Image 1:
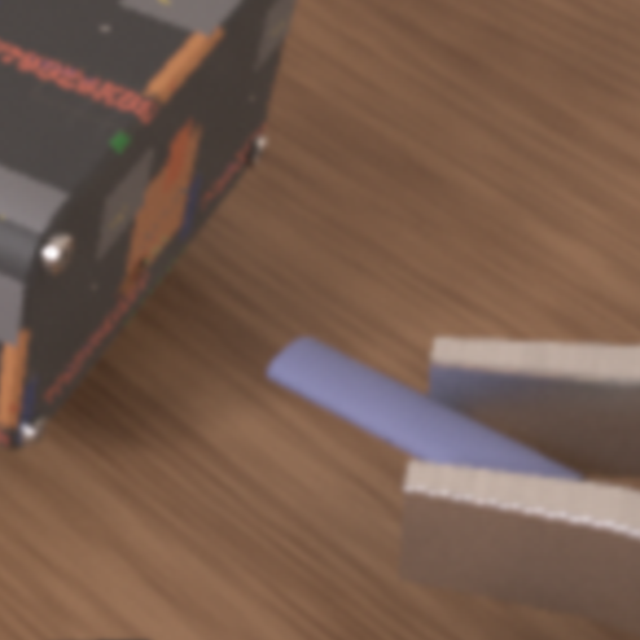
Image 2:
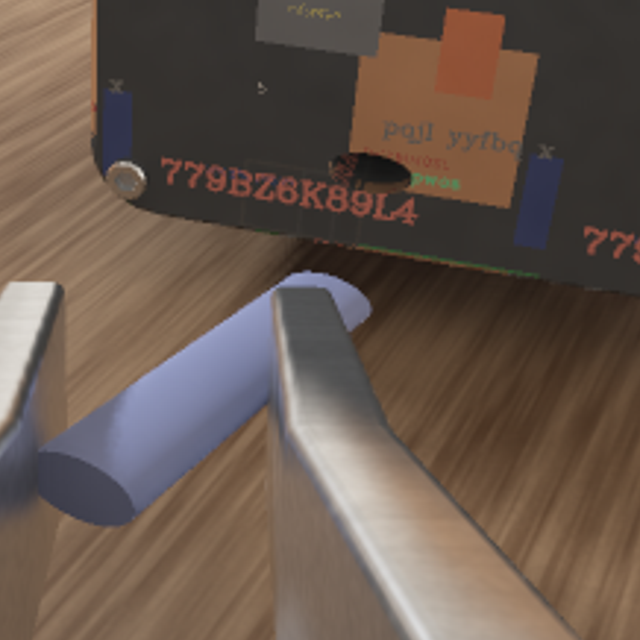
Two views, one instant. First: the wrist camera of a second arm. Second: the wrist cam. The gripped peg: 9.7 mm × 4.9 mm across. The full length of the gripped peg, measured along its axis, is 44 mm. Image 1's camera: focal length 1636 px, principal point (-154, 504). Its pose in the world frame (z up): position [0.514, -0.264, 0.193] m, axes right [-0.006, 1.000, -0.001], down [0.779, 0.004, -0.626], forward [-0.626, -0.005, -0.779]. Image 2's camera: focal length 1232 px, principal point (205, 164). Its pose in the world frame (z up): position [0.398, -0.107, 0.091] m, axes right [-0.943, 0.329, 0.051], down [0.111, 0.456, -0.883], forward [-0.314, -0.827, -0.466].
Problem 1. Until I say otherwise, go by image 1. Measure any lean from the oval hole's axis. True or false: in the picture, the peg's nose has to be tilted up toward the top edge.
False
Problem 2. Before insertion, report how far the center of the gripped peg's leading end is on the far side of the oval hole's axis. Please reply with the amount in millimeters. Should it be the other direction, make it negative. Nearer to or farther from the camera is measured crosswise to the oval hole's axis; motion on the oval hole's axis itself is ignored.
0
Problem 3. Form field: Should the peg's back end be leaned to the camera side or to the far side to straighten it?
The back end should be leaned 19° to the far side.
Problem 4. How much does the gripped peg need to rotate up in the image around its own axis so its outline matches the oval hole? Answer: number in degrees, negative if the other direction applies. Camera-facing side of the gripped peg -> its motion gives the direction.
1
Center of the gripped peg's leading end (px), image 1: (289, 357)
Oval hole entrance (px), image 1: (132, 278)
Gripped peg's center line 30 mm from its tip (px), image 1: (468, 451)
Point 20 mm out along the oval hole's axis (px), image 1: (254, 331)
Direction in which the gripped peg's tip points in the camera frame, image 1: [-0.63, -0.47, 0.61]
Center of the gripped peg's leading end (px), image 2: (326, 297)
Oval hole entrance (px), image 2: (370, 173)
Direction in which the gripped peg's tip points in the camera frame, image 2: [0.49, -0.22, 0.85]
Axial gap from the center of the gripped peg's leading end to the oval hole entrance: 26 mm
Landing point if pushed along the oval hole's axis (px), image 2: (361, 180)
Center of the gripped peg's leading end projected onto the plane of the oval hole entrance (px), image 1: (128, 287)
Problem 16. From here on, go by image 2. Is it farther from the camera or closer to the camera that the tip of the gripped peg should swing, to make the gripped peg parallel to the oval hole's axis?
Closer
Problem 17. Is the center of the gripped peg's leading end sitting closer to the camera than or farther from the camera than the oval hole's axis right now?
Farther
